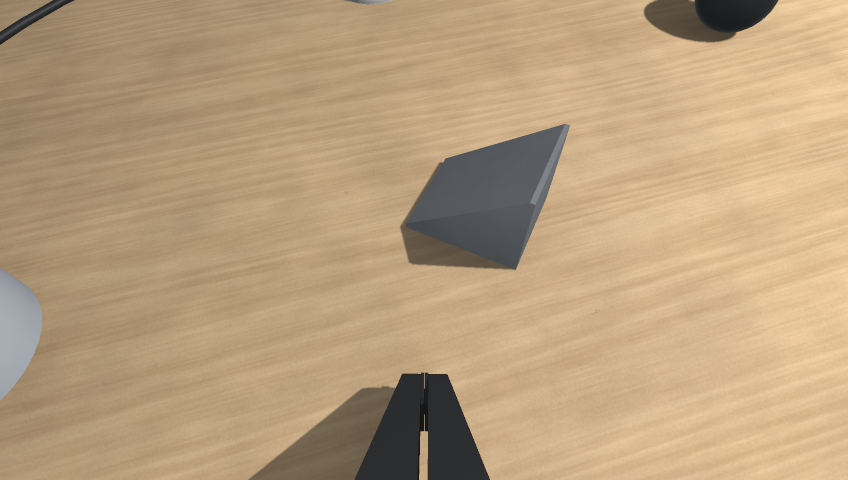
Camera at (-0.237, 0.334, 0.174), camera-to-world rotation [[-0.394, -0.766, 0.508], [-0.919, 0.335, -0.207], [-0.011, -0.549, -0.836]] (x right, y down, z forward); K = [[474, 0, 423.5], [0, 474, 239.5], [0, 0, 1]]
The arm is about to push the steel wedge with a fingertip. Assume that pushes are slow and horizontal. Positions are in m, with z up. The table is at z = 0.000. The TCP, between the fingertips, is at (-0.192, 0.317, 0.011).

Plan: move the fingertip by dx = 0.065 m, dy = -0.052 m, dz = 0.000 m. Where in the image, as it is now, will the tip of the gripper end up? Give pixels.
(477, 200)

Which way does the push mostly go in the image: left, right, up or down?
up

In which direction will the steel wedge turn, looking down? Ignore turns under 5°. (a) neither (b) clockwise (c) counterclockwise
b

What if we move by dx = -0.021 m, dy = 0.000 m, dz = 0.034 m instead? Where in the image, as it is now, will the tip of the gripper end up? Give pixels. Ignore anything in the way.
(455, 421)

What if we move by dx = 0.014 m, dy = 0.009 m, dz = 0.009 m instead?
(382, 350)
